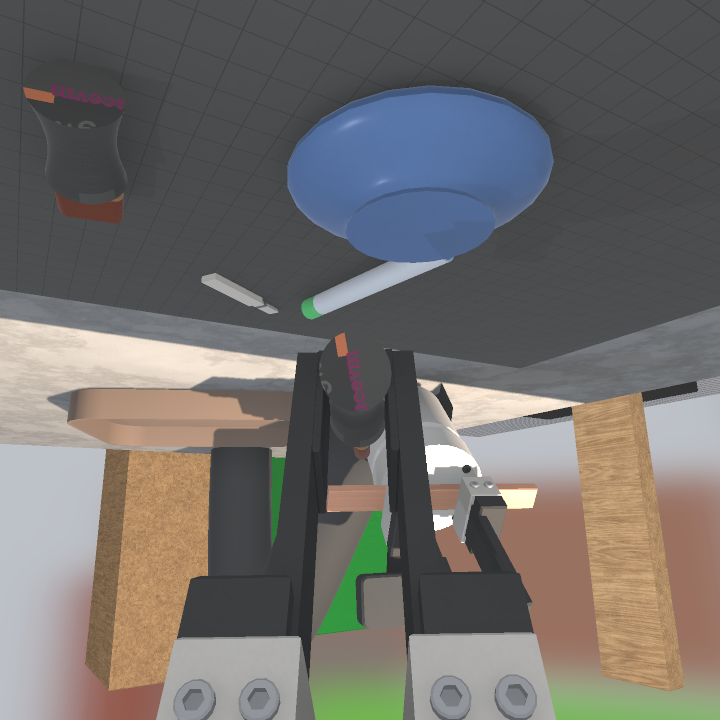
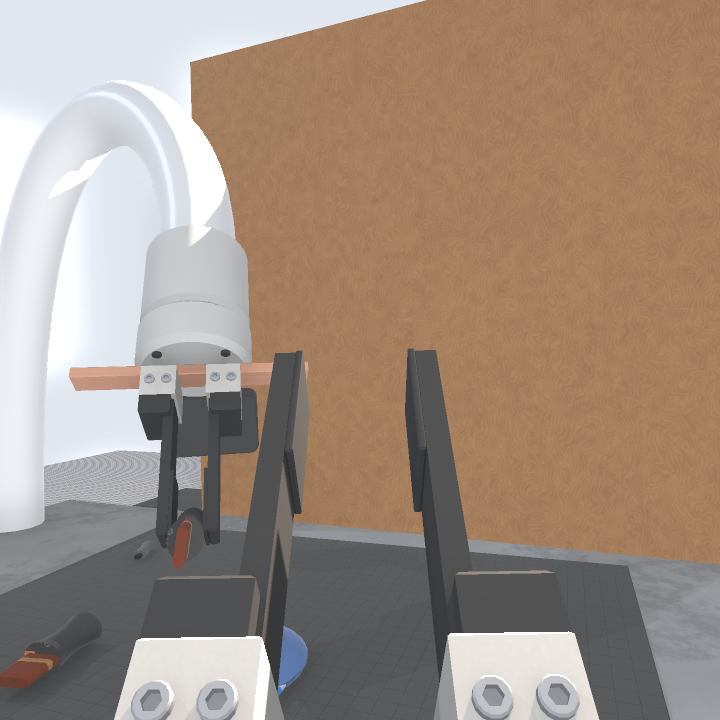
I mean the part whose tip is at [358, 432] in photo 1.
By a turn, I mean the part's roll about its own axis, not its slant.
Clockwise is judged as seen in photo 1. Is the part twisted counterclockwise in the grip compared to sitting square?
Yes
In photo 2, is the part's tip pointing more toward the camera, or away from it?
Toward
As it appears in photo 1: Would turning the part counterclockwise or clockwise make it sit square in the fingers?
Clockwise
